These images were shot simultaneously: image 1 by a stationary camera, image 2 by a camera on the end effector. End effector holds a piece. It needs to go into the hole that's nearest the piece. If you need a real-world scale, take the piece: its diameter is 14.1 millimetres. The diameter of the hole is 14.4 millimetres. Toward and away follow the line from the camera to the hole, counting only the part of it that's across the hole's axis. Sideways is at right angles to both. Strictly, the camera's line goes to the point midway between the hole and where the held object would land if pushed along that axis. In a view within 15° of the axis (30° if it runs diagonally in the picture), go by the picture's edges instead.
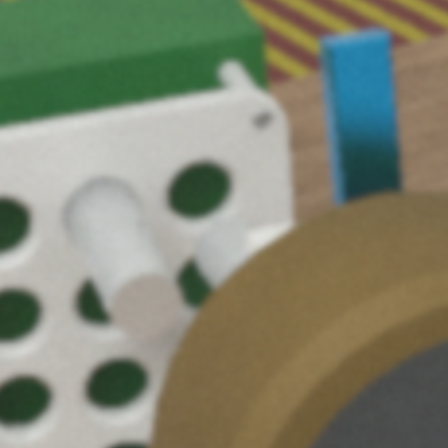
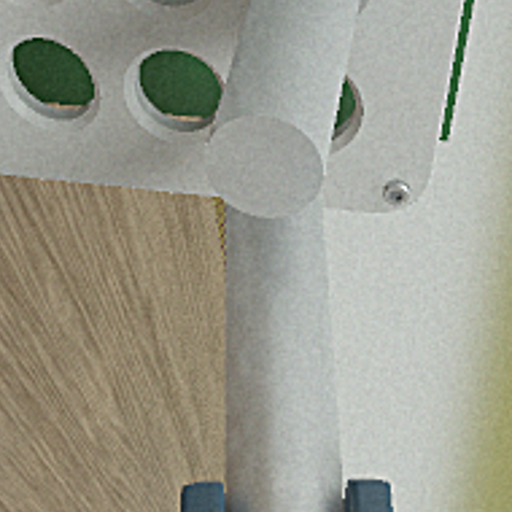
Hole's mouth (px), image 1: (202, 196)
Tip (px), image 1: (229, 250)
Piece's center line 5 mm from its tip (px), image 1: (235, 257)
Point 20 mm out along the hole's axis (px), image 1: (226, 238)
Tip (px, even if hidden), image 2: (273, 202)
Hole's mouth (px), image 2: (308, 110)
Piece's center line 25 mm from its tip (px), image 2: (278, 332)
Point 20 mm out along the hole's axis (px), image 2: (288, 196)
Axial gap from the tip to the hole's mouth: 21.6 mm
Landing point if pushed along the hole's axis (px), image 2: (296, 109)
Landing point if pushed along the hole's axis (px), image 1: (203, 204)
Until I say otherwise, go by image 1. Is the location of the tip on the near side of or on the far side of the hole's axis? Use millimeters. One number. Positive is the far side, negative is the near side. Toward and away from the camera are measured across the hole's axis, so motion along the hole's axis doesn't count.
+1.8
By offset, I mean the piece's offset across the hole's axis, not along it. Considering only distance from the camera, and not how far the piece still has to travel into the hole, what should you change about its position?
Move it closer to the camera
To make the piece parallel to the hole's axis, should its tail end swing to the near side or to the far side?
Far side
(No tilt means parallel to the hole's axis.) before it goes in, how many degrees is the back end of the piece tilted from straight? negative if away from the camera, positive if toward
+10°
